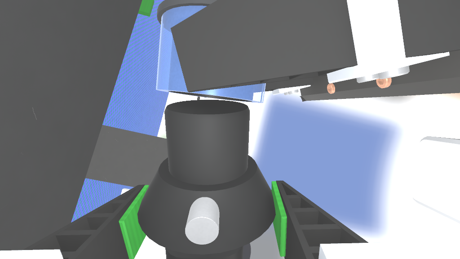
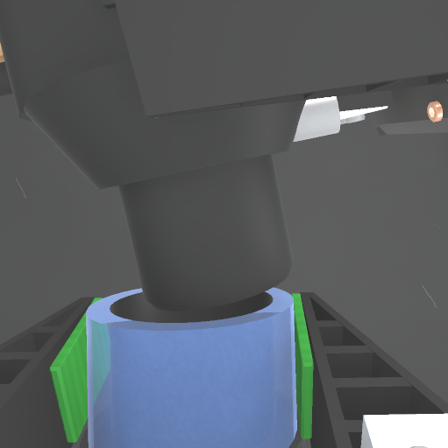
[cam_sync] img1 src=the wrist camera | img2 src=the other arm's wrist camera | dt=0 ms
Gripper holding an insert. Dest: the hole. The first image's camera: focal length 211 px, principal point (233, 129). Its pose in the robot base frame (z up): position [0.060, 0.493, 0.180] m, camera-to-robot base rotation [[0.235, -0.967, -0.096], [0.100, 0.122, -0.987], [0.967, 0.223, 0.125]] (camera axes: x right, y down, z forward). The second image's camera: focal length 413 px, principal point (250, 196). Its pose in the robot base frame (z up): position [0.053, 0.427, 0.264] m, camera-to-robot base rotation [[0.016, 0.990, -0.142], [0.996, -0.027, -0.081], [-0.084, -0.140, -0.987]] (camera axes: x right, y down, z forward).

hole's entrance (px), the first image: (211, 96)
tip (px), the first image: (208, 105)
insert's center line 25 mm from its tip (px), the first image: (209, 167)
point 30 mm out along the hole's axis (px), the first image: (203, 170)
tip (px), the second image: (221, 282)
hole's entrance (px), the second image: (193, 300)
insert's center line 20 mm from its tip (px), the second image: (200, 187)
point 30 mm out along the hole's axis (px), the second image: (190, 155)
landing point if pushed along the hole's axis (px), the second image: (221, 299)
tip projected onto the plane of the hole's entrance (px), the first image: (209, 96)
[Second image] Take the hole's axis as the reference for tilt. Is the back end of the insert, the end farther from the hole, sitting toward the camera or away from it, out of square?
Toward the camera
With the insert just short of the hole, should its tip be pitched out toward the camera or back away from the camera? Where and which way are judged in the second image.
Out toward the camera
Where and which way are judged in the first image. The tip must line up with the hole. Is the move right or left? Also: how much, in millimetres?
right, 0.8 mm
